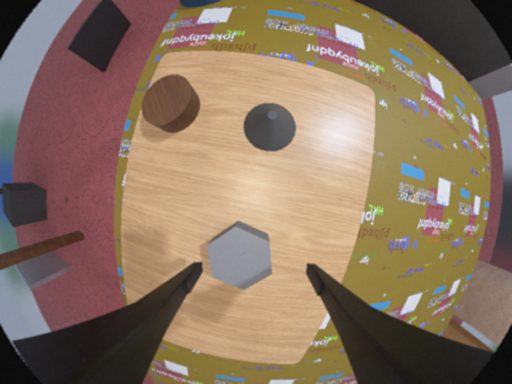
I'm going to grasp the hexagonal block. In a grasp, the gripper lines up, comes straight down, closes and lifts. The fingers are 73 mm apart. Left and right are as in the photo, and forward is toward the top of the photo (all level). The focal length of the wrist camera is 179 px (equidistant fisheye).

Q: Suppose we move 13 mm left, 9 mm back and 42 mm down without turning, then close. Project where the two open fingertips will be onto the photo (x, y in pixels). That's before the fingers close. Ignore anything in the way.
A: (202, 255) and (280, 257)

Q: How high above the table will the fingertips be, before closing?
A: 15 mm

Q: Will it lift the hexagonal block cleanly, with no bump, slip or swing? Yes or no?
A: Yes
